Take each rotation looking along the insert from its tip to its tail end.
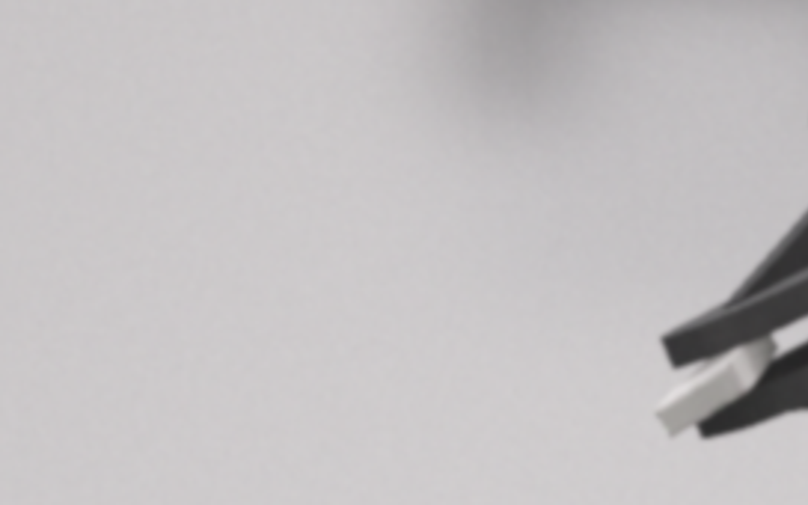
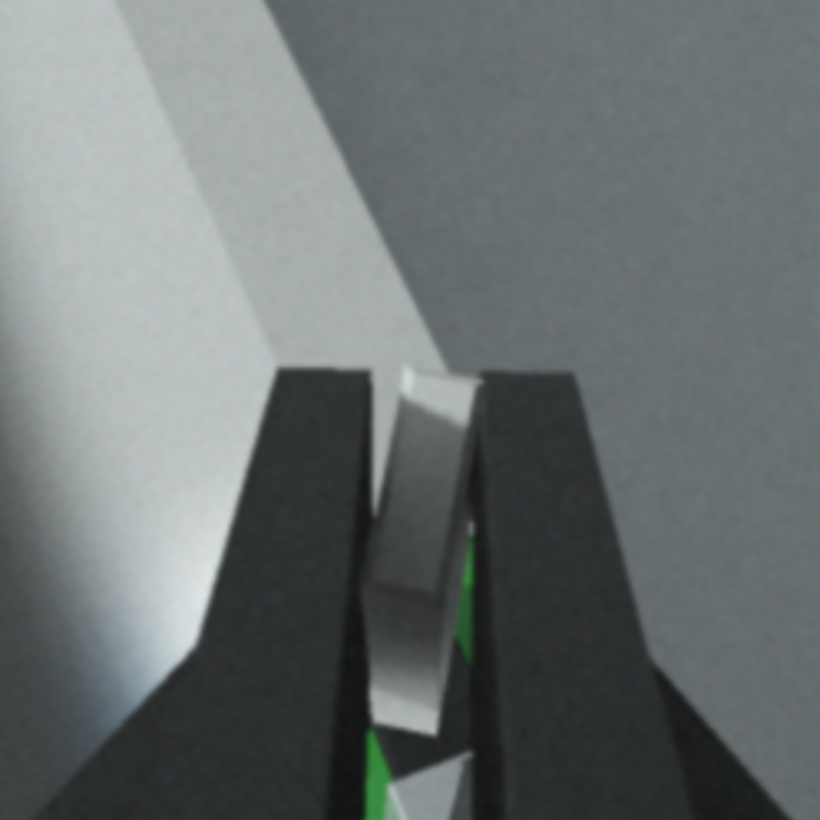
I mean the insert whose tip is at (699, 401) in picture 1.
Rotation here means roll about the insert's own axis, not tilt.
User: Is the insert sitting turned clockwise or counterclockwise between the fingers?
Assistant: counterclockwise

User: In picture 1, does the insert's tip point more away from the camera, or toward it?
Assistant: toward

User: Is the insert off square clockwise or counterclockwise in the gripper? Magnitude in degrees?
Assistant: counterclockwise, 10°

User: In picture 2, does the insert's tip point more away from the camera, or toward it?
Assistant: away
